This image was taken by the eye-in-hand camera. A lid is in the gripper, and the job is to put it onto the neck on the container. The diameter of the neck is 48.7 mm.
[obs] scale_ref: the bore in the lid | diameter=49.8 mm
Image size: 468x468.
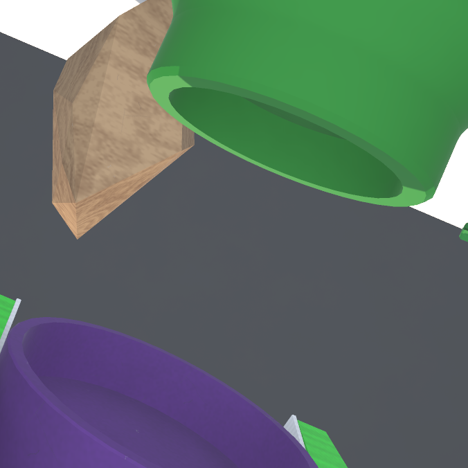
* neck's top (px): (280,146)
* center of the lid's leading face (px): (168,398)
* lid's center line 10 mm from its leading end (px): (141,454)
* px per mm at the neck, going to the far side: 1.4
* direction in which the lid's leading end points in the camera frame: [0.43, -0.90, -0.07]
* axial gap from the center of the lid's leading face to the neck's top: 44.2 mm
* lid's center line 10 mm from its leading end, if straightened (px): (142,457)
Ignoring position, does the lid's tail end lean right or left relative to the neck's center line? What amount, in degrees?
left, 2°
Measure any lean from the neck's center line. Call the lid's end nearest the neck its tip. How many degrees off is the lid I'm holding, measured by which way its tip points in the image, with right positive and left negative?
2°
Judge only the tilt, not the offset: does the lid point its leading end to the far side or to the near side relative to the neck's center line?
near side
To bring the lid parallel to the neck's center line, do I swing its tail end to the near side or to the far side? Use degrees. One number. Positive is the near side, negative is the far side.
+7
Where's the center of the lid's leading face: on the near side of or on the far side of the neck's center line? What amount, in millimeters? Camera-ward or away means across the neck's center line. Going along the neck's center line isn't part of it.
near side, 0.1 mm
